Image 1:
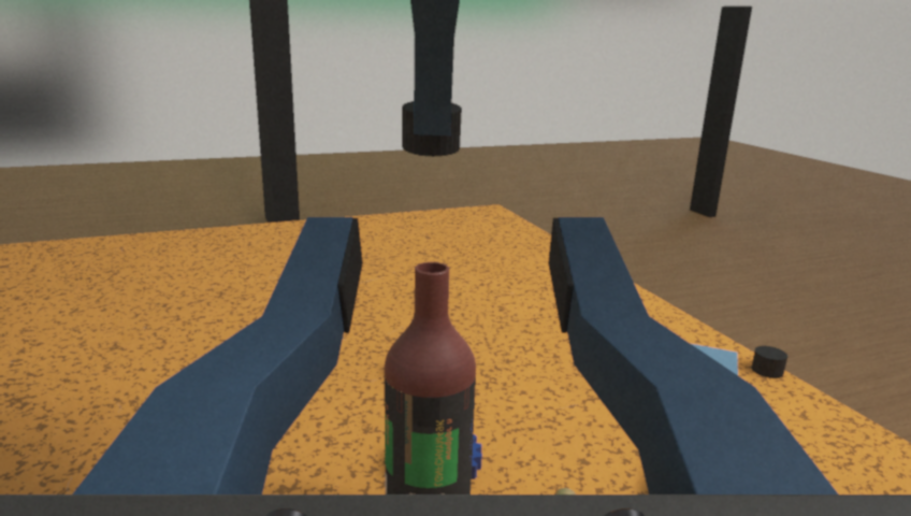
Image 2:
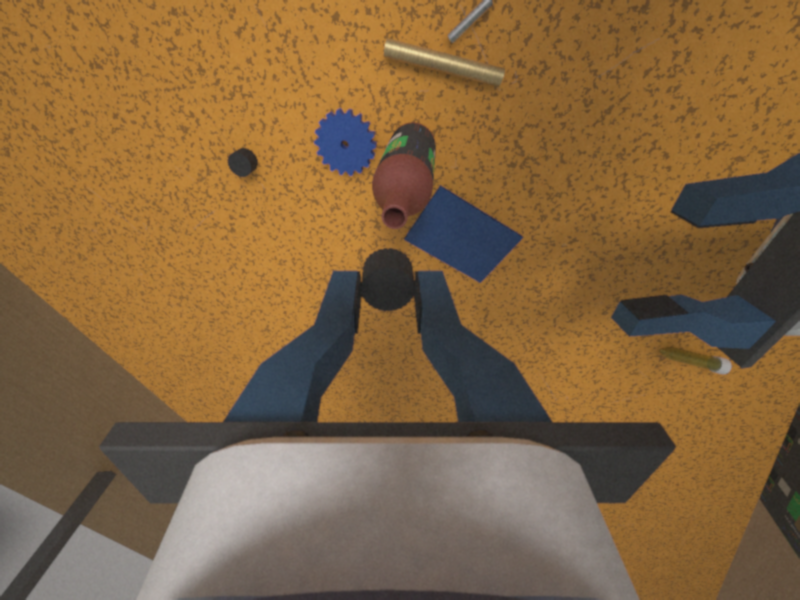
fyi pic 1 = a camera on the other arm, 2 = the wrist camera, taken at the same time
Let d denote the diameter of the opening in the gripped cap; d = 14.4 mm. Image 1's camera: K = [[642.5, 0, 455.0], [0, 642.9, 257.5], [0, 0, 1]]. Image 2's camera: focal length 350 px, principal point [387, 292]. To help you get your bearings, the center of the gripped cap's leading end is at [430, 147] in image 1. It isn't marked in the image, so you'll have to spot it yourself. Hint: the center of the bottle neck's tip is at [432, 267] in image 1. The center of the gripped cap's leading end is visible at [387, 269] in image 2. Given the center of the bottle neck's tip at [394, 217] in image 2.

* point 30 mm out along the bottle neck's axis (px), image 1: [433, 187]
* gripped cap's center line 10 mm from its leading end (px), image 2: [387, 284]
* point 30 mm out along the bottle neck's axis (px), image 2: [386, 248]
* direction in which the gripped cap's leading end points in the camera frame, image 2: [0.00, -0.60, 0.80]
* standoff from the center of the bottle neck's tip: 44.3 mm
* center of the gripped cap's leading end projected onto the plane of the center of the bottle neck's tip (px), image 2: [399, 219]
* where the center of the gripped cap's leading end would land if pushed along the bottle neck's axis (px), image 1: [428, 270]
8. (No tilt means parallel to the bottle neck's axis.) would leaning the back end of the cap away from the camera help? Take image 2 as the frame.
yes
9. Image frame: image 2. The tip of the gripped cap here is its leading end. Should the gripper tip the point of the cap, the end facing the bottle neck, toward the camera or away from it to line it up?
Toward the camera
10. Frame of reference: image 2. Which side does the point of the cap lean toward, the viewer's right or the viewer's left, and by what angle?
The viewer's left, 7°
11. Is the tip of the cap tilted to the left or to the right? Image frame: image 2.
The tip is tilted to the left.
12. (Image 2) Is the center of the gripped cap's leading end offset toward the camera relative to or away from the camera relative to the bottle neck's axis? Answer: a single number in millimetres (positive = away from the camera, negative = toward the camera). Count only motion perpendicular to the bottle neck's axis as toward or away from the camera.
0.6
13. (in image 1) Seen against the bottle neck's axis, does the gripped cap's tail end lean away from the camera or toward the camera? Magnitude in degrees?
toward, 7 degrees
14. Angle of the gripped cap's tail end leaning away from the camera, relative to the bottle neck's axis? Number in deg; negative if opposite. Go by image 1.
-7
